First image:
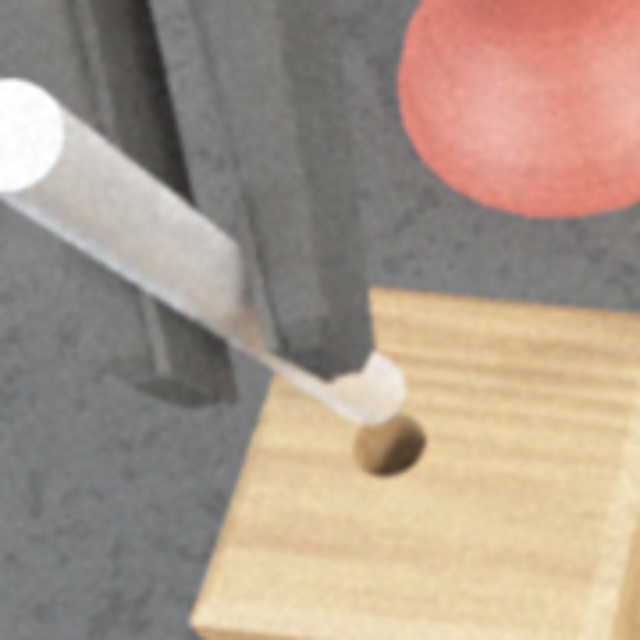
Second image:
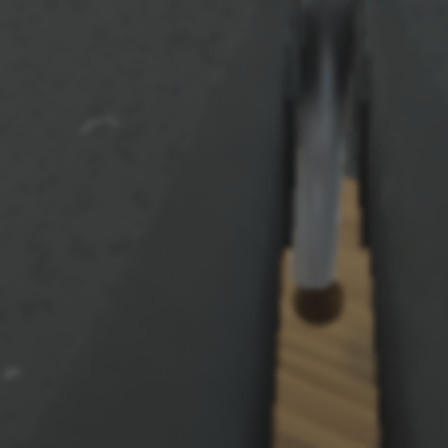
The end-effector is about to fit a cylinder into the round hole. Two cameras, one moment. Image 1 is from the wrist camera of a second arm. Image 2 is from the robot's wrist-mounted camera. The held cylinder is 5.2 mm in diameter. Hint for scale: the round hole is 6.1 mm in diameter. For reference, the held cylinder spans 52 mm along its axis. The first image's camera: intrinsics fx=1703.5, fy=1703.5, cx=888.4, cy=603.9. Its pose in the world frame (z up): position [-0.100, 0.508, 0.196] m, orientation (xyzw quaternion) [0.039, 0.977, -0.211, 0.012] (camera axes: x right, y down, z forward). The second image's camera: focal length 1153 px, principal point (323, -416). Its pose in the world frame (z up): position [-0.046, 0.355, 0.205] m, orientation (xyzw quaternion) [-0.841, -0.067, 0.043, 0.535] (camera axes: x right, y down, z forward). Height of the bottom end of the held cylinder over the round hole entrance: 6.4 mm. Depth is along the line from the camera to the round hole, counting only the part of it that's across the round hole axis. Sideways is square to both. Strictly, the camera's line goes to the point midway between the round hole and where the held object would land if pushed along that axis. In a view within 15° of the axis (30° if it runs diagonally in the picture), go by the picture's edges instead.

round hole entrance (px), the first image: (389, 445)
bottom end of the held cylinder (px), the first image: (371, 391)
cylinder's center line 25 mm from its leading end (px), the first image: (239, 299)
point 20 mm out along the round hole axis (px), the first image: (301, 302)
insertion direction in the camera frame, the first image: [0.04, 0.41, 0.91]
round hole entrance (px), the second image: (318, 299)
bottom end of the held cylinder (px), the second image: (312, 270)
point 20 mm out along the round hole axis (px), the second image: (318, 175)
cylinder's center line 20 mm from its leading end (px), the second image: (323, 97)
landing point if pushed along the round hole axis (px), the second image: (312, 308)
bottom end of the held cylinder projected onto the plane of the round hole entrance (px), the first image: (396, 432)

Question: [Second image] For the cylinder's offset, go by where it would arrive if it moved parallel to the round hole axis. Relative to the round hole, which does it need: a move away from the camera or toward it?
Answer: away

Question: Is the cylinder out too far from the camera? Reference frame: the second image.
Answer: No

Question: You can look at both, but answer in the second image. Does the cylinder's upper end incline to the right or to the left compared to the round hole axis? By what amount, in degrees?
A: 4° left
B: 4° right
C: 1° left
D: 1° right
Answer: B

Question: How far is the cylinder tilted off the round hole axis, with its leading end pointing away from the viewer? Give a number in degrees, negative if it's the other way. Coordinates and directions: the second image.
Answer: -18

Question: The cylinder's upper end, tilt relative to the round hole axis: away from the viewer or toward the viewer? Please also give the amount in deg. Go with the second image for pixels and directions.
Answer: 18° away

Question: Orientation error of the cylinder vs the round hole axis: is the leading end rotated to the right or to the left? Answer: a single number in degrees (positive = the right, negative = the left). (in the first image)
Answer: 9
